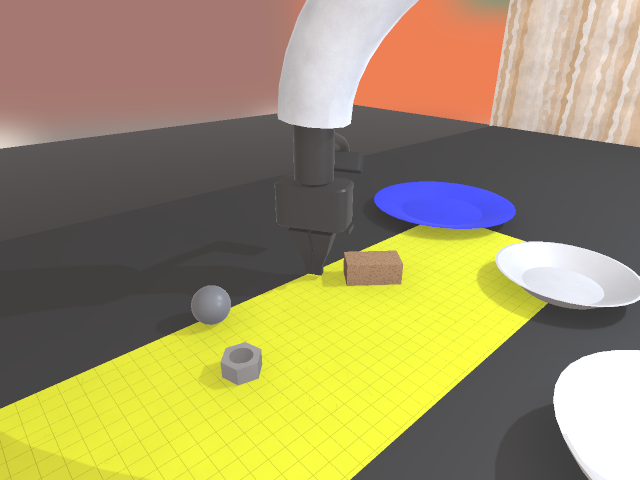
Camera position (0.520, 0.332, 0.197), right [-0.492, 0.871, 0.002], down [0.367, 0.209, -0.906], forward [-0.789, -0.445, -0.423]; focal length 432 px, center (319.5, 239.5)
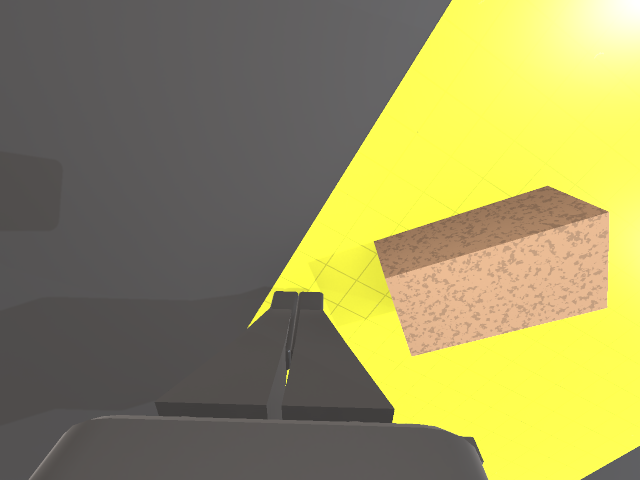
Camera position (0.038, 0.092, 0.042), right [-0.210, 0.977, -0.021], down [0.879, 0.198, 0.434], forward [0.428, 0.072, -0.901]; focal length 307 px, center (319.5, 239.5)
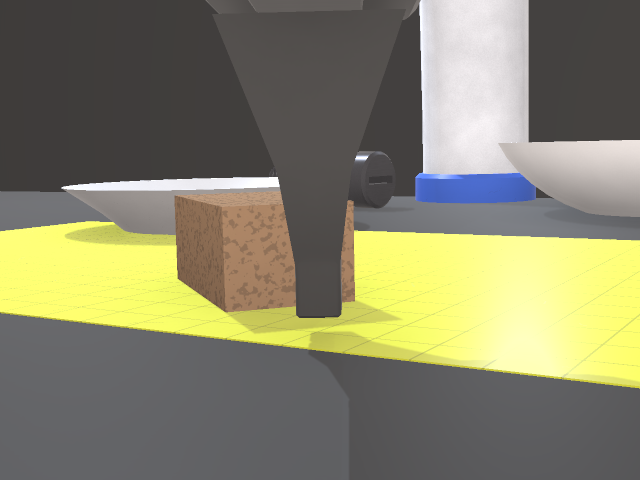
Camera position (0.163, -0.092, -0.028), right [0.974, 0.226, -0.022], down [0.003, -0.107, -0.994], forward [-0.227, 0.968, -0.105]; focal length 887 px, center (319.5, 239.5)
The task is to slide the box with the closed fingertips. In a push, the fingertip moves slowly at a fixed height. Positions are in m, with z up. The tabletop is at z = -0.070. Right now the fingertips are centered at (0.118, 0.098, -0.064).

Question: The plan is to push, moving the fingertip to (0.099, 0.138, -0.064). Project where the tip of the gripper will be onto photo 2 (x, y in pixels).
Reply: (404, 281)

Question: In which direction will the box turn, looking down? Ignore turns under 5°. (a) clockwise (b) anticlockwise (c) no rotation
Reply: c
